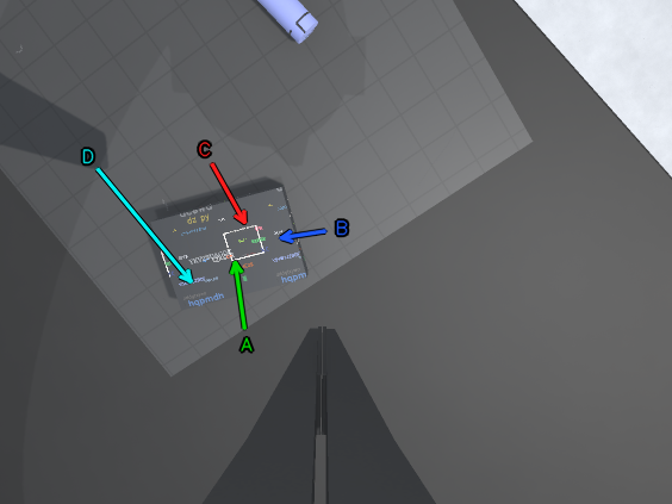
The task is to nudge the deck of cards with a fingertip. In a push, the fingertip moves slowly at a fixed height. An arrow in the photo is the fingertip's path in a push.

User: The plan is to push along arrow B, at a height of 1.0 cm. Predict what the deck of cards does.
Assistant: It slides along with almost no turn.
